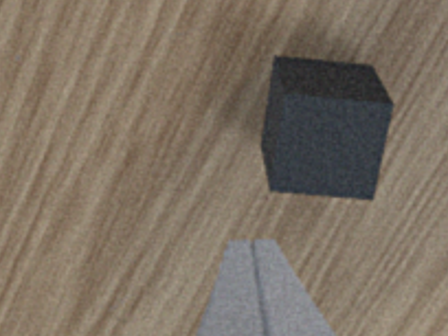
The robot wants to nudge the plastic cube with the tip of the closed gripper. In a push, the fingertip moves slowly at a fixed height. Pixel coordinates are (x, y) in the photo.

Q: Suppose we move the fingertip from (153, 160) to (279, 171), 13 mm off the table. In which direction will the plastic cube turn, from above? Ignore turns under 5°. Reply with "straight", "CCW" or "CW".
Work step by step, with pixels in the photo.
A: In the photo, it goes mostly right.
The center of mass is at (322, 126). Projected to the push's height, it's at (324, 130).
The push's line passes below the center of mass.
Pushing right, below the center of mass, turns it counterclockwise.
Answer: CCW
